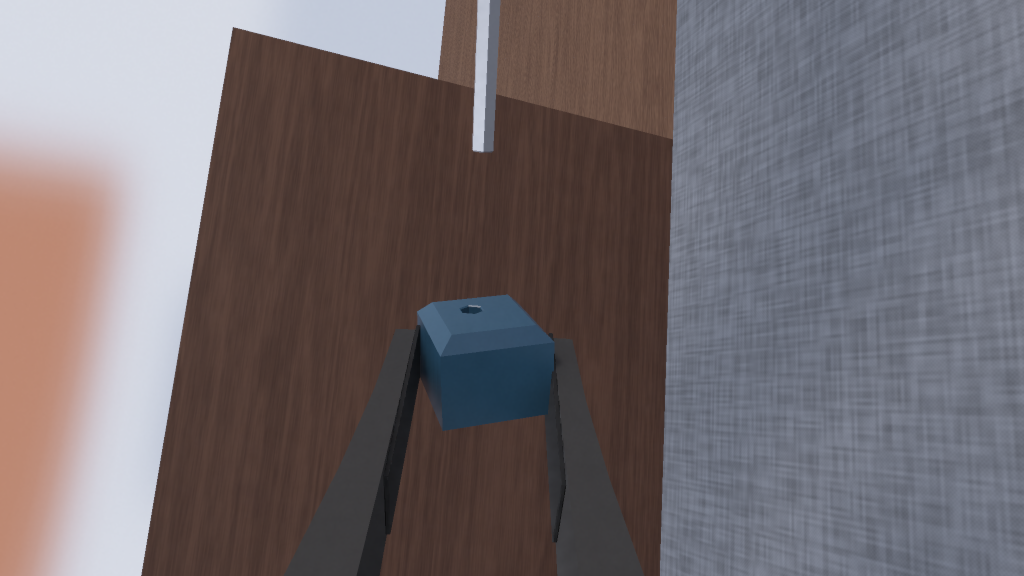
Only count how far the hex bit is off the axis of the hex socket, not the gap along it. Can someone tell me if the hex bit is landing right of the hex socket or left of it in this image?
It's landing right of it.
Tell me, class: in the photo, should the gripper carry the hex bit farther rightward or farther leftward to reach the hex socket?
It should carry it farther leftward.
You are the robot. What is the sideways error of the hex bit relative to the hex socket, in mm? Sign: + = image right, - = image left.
+2 mm
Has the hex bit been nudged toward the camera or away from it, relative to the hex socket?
Toward it
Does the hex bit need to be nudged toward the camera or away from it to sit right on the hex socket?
Away from it
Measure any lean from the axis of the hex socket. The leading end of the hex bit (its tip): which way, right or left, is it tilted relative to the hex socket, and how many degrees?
Left, 3°
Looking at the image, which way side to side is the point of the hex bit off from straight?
Left
